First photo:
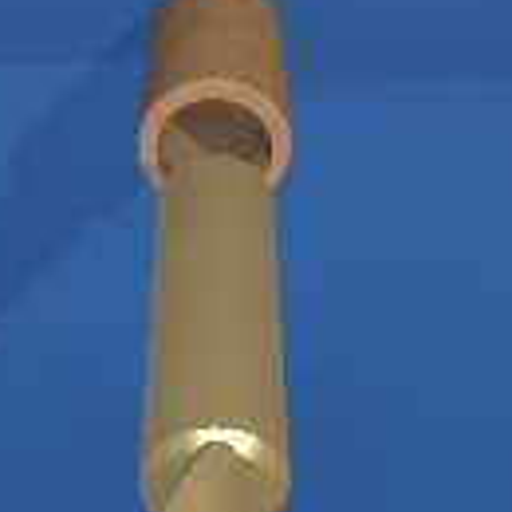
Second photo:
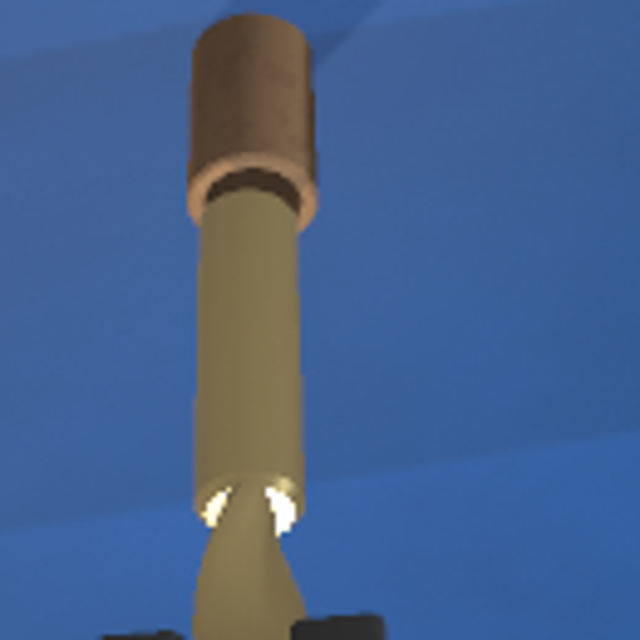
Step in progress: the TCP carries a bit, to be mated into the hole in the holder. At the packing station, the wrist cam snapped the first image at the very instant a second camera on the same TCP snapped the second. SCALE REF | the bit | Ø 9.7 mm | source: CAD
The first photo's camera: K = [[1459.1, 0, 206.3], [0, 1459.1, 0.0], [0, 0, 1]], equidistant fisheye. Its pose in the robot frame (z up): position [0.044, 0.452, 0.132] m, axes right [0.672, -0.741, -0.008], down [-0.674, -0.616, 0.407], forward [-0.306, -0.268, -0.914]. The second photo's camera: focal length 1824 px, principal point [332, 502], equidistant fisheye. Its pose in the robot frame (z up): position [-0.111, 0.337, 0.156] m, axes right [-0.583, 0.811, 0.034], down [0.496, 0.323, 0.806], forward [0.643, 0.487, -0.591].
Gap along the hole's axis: 0.0043 m
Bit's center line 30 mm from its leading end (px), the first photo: [214, 431]
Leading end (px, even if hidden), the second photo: [248, 218]
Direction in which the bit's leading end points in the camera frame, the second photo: [-0.03, -0.81, 0.59]
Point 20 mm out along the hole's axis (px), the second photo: [253, 351]
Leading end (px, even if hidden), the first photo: [215, 198]
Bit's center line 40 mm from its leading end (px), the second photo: [250, 549]
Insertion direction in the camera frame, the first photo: [0.01, -0.41, 0.91]
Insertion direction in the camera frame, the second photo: [-0.03, -0.81, 0.59]
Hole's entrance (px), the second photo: [252, 203]
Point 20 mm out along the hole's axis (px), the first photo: [213, 283]
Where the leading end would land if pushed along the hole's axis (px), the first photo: [215, 172]
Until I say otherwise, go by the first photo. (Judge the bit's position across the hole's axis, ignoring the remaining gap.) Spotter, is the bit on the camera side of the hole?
No
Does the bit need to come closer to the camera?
Yes.
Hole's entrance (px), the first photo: [214, 149]
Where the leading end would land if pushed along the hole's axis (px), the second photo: [247, 188]
